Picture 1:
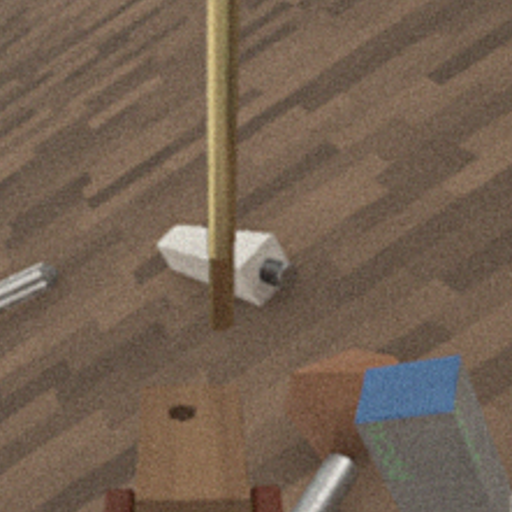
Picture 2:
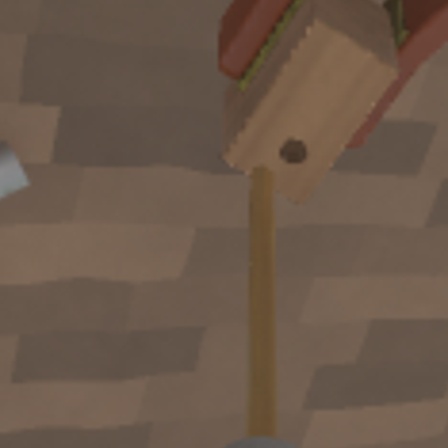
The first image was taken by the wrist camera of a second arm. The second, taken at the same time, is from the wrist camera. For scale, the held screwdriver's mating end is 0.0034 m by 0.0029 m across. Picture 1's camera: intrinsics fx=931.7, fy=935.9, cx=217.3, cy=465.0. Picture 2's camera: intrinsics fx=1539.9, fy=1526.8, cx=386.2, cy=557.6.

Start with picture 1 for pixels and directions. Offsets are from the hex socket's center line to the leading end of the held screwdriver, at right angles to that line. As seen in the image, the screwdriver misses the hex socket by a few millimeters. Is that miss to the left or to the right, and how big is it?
To the right, 5.2 mm
